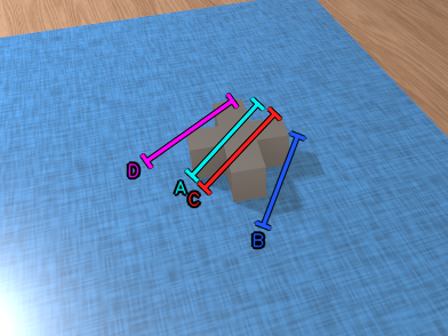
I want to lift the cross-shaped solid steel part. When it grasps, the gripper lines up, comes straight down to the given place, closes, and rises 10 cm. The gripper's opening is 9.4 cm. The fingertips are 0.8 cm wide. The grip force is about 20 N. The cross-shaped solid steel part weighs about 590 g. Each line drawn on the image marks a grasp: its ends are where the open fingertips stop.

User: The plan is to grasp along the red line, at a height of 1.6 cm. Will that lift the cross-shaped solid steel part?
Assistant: Yes
